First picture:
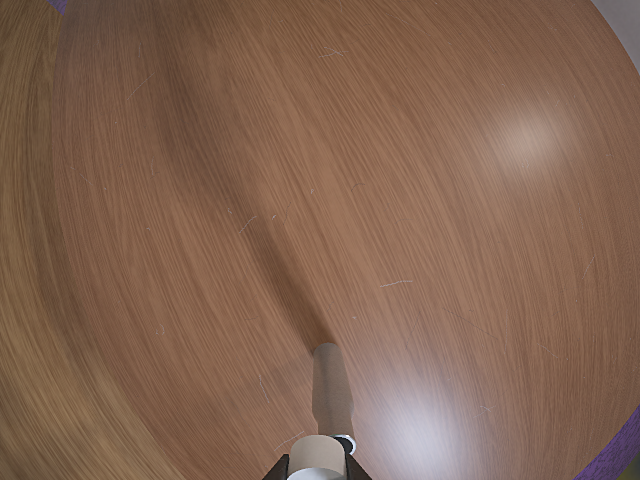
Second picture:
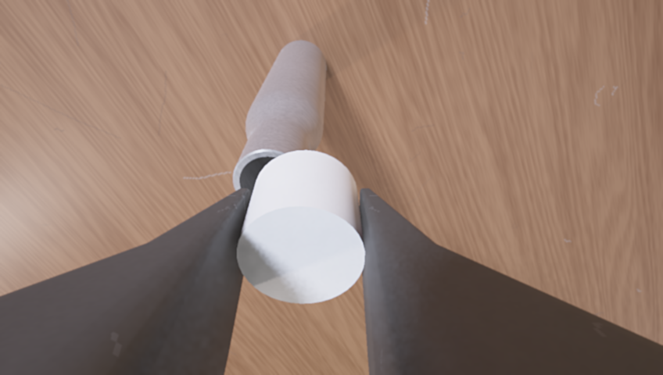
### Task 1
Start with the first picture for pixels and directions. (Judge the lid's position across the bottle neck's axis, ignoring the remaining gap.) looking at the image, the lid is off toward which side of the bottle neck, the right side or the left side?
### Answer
the left side

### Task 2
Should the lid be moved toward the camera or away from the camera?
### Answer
away from the camera
